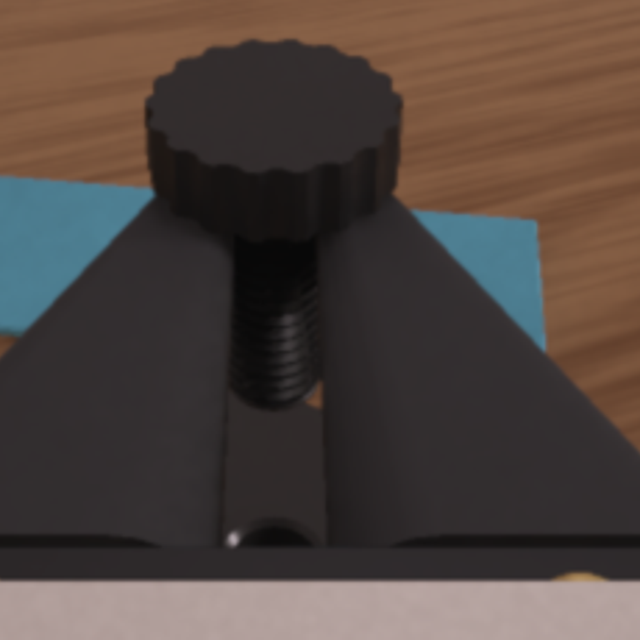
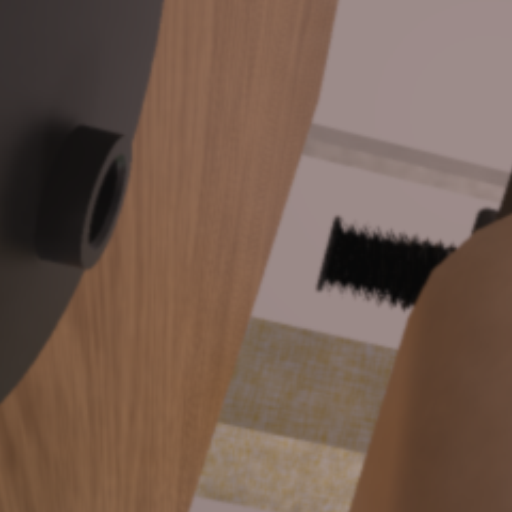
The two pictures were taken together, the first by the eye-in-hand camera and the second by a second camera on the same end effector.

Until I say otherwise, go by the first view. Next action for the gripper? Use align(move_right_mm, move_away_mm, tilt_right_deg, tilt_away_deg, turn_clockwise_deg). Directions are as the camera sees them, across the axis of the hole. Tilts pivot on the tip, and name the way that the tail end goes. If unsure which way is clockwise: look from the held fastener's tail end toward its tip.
align(0.0, 0.0, 0, 0, 0)
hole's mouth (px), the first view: (274, 560)
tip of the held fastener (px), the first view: (273, 379)
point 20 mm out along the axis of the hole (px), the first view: (273, 428)
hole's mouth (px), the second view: (107, 202)
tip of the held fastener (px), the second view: (325, 252)
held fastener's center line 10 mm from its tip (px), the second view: (403, 271)
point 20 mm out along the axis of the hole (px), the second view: (270, 240)
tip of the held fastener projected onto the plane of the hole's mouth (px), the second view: (108, 201)
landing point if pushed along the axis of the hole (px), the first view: (273, 559)
